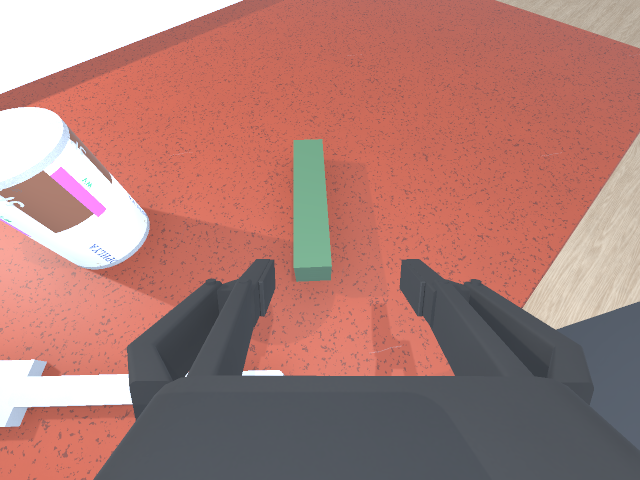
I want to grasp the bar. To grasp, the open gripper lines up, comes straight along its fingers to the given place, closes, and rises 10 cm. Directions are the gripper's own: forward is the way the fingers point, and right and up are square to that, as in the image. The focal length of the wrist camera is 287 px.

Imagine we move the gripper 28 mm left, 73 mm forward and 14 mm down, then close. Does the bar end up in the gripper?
Yes.

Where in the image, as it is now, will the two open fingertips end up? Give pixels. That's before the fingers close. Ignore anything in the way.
(256, 258) and (344, 258)

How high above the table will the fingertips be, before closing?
13 mm

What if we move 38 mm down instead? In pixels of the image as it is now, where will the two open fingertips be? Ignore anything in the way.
(277, 328) and (396, 329)

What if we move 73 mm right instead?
(395, 273) and (520, 274)
